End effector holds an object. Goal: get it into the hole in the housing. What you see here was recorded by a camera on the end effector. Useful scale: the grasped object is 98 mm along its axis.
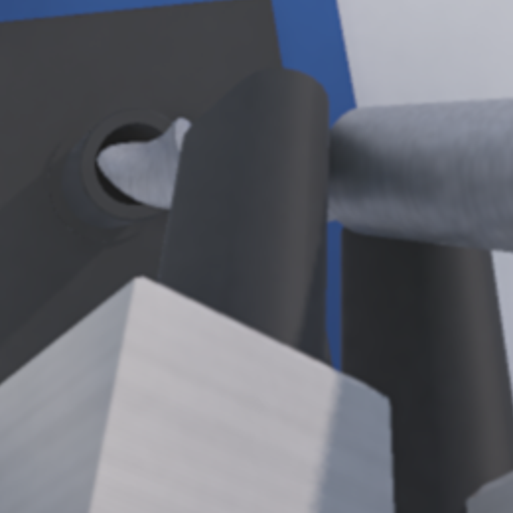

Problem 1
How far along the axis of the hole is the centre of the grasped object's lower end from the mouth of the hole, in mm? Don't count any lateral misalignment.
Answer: Unclear from nearly end-on: about 0 to 12 mm. A look from the side would settle it.
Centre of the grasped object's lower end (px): (136,162)
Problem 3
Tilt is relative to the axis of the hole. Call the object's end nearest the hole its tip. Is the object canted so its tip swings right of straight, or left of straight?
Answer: Left
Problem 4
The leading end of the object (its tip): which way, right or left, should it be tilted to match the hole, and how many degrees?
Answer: Right, 13°
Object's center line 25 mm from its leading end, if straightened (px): (173,140)
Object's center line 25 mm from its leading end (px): (218,164)
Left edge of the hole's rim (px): (95,162)
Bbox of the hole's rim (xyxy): [95, 122, 175, 205]
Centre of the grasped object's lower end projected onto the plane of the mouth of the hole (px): (128,166)
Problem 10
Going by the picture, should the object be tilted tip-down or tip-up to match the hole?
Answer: tip-down
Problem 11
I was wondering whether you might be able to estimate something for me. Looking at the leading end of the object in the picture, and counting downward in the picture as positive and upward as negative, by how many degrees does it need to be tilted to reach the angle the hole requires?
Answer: +5°
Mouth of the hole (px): (135,163)
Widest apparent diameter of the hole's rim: 83 px
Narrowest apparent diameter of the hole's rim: 80 px
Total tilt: 14°
